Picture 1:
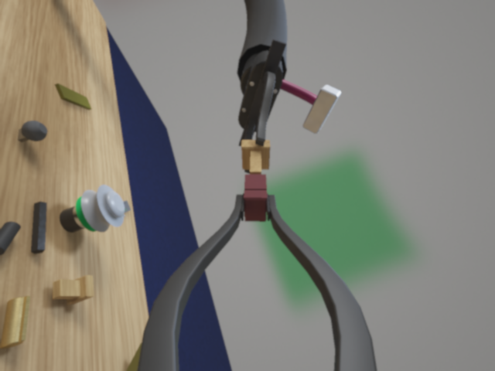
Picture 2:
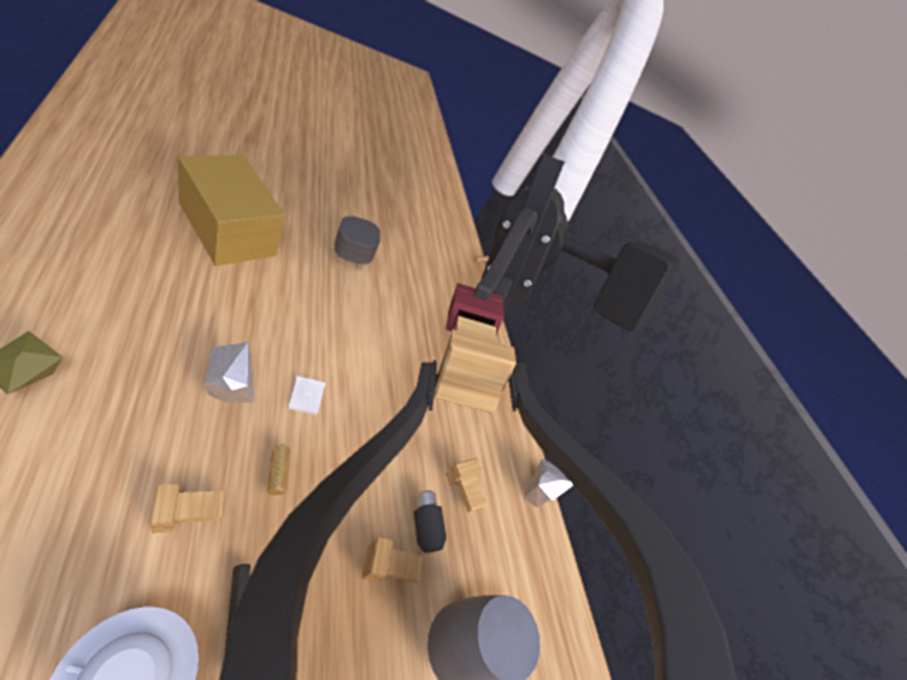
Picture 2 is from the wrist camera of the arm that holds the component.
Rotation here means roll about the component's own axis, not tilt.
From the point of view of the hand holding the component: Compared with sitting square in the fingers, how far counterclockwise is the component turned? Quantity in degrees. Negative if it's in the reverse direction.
-18

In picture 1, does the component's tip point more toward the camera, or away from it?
toward
